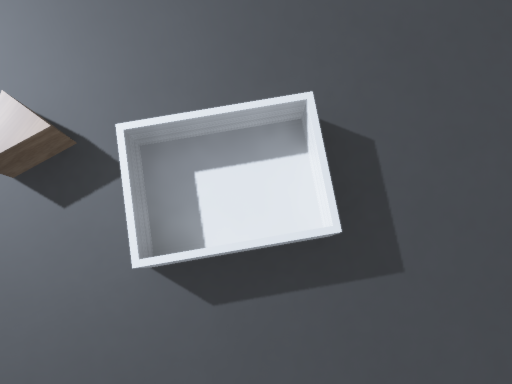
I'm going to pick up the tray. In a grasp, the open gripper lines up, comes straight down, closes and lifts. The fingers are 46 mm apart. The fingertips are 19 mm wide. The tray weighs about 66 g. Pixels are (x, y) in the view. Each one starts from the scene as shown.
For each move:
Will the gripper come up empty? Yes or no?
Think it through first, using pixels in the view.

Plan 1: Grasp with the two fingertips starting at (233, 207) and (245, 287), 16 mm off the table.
Way in: clear.
The fingers overlap it by 19 mm from their tips.
Width at the pads: 3 mm
Once gripped, the pads press on it head-on.
Weight: about 66 g
Center of mass: (228, 184), 38 mm horizontally from the middle of where it's gripped
The pads can hold that.
Answer: No

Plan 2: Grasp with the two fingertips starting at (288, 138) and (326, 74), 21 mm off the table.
Way in: clear.
The fingers overlap it by 13 mm from their tips.
Width at the pads: 15 mm
Once gripped, the pads press on it about 20° from head-on.
Weight: about 66 g
Center of mass: (228, 184), 62 mm horizontally from the middle of where it's gripped
The pads can hold that.
Answer: No
